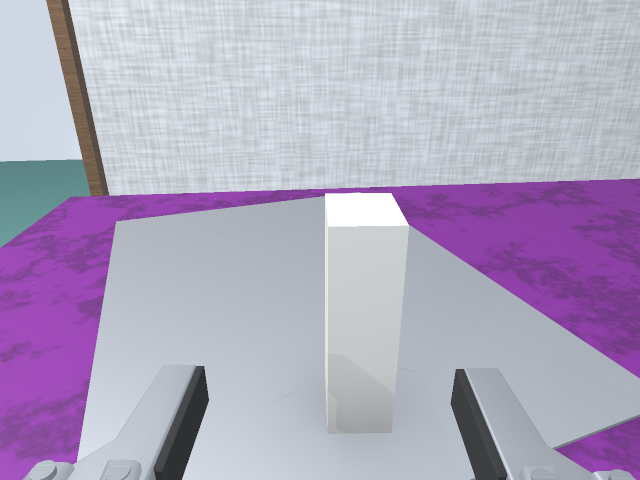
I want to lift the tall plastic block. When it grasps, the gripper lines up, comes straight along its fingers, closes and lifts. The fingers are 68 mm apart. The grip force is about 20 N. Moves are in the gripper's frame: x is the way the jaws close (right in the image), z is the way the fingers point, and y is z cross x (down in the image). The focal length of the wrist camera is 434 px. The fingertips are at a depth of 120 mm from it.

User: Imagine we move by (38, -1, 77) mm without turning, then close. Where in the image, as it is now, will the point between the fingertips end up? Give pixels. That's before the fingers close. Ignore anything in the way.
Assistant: (416, 257)

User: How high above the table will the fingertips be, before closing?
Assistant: 79 mm

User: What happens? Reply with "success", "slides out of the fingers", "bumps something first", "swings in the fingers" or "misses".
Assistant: bumps something first
